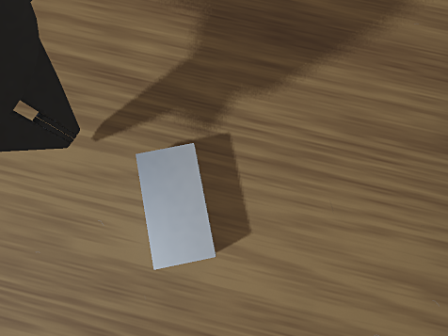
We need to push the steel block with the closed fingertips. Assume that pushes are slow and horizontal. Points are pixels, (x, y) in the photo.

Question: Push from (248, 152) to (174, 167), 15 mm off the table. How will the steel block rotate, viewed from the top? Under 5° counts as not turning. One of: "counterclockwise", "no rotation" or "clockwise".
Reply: counterclockwise
